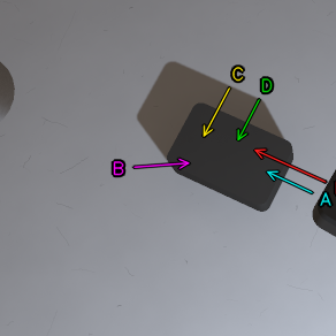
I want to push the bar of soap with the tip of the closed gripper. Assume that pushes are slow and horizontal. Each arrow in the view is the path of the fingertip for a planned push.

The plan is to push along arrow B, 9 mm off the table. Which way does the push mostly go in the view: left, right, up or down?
right

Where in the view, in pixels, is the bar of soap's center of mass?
[231, 157]

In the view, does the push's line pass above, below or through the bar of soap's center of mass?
Through it

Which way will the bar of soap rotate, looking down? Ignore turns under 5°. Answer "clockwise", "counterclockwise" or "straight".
straight
